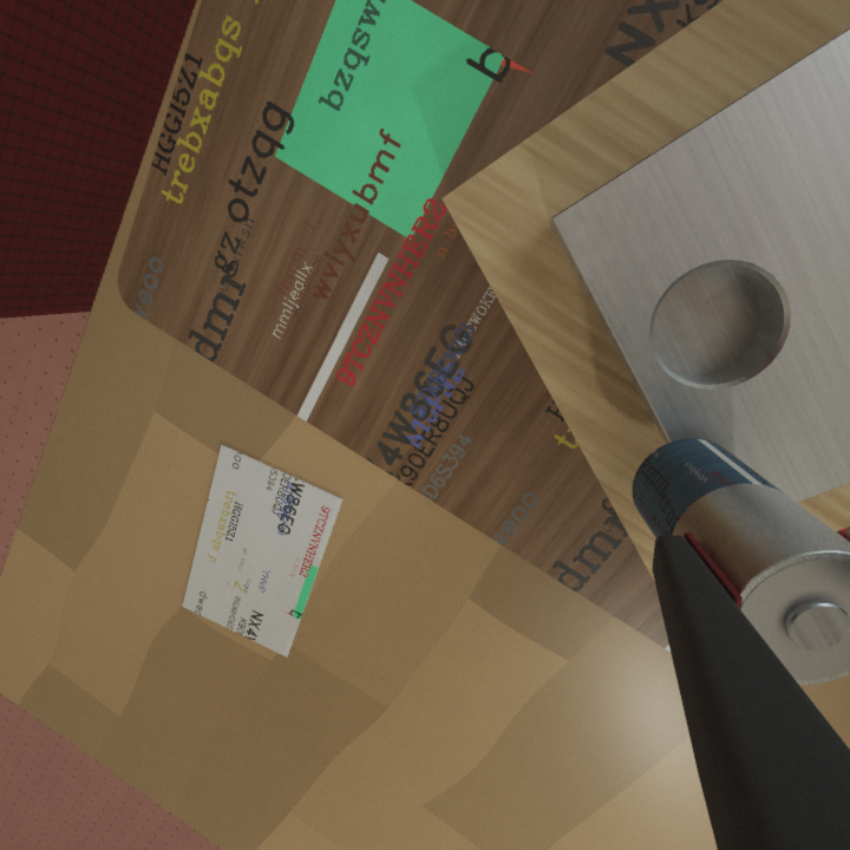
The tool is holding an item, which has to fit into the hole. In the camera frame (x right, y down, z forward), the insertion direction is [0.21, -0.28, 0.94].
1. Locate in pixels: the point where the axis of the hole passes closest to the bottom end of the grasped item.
[722, 328]
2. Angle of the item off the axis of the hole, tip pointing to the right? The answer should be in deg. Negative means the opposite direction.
-7.4
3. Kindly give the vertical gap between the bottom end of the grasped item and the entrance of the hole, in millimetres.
3.1 mm
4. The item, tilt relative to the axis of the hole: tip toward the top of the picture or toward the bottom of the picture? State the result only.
Up
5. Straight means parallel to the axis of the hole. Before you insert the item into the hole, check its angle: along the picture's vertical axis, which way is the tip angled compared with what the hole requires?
Up
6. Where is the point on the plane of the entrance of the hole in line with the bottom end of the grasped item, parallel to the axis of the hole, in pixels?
[681, 481]
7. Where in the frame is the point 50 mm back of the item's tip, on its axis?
[814, 622]
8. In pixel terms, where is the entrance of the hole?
[718, 326]
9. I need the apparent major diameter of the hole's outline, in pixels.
136 px
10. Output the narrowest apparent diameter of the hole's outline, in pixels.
116 px
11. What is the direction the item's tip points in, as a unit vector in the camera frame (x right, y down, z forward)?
[0.08, -0.32, 0.94]
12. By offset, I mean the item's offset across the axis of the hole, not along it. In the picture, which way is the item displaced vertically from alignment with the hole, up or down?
Down
